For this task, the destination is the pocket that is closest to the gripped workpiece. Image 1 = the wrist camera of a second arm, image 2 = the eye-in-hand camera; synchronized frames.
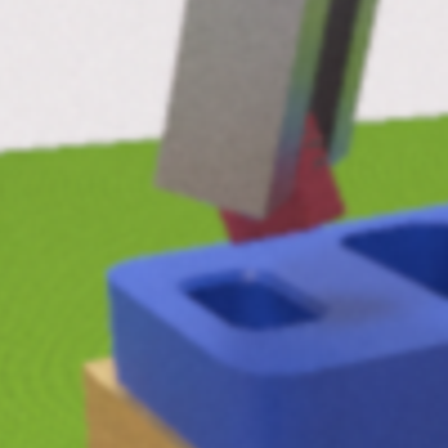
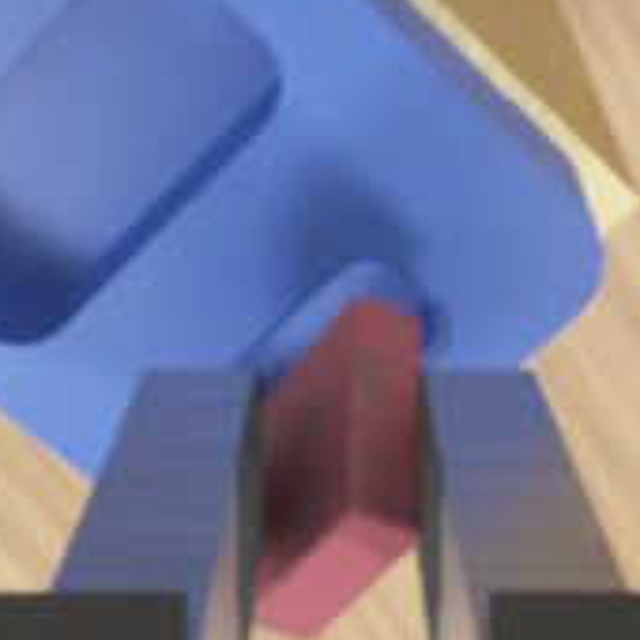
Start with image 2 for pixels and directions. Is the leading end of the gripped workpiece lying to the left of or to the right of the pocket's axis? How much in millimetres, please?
1.4 mm right
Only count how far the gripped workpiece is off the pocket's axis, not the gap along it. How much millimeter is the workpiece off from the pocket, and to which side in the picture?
1.4 mm to the right
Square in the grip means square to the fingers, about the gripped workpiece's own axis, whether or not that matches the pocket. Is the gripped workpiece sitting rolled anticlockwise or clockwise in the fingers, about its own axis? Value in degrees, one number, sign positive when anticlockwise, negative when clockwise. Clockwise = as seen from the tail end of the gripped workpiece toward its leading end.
-30
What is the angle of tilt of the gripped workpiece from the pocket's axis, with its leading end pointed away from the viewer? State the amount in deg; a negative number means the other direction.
-20
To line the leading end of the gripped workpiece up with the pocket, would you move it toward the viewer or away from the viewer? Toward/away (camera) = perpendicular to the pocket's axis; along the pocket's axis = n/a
away
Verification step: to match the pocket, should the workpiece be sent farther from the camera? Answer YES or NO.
YES
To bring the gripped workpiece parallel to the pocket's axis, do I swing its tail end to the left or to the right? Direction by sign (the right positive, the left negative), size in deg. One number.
1
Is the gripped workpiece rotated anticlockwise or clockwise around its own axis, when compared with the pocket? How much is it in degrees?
14° anticlockwise
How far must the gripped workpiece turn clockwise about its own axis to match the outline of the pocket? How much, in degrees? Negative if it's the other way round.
14
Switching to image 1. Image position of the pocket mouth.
[251, 298]
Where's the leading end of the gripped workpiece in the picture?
[288, 230]
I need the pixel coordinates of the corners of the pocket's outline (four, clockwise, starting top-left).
[175, 282], [253, 268], [332, 314], [248, 331]
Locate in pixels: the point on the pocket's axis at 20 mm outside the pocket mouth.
[245, 177]
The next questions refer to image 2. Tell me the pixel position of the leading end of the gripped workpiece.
[336, 365]
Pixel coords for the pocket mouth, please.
[324, 371]
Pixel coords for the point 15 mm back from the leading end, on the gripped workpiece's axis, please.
[333, 475]
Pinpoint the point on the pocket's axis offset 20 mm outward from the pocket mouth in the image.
[323, 462]
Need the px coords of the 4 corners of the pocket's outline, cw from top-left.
[196, 411], [367, 252], [455, 331], [284, 481]
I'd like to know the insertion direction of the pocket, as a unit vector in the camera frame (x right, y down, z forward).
[0.00, -0.49, 0.87]
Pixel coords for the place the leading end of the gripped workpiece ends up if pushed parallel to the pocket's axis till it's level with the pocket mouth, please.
[336, 315]
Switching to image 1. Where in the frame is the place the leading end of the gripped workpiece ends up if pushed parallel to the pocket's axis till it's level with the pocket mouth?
[291, 304]
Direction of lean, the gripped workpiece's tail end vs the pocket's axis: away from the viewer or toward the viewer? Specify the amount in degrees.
9° away
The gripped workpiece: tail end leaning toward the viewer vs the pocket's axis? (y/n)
no
